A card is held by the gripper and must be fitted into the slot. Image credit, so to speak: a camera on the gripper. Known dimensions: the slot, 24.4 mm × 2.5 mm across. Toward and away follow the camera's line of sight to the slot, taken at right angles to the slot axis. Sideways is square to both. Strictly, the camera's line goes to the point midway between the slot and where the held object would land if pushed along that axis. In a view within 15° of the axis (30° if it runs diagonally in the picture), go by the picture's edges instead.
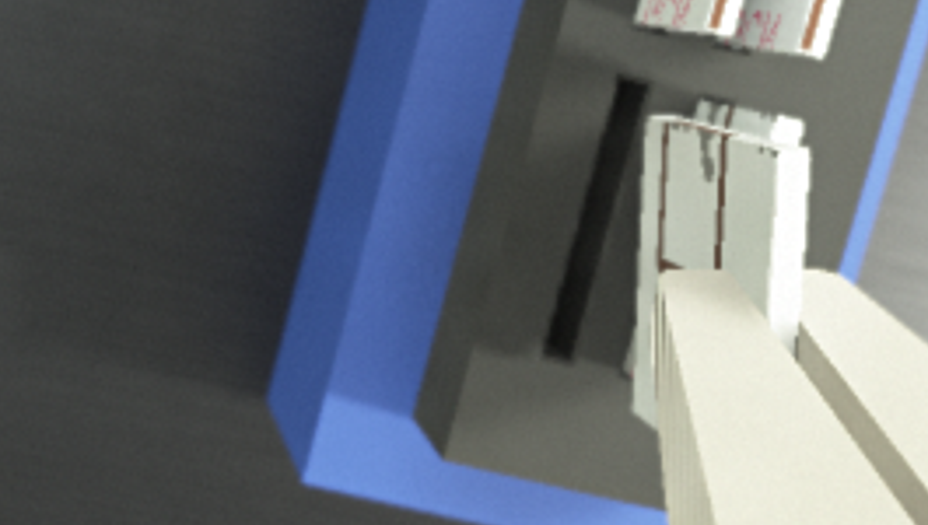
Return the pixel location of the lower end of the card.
(651, 264)

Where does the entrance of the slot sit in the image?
(595, 221)

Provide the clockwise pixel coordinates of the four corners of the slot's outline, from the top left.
(620, 78), (649, 85), (571, 362), (543, 355)

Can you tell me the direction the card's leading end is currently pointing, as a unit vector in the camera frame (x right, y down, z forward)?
[0.01, -0.16, 0.99]

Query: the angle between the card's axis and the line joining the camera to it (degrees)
17

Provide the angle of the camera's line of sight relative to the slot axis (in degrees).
15

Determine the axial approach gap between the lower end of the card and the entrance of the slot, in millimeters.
10.6

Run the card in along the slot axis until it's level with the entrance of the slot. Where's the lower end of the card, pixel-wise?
(618, 247)

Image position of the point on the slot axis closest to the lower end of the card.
(627, 237)

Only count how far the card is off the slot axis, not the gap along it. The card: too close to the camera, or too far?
Too far

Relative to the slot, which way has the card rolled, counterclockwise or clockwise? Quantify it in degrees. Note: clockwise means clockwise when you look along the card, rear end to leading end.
13 degrees counterclockwise

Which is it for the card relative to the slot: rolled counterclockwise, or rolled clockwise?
Counterclockwise

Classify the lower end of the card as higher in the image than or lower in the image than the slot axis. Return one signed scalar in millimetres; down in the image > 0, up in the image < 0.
1.1

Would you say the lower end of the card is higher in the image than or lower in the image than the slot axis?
Lower
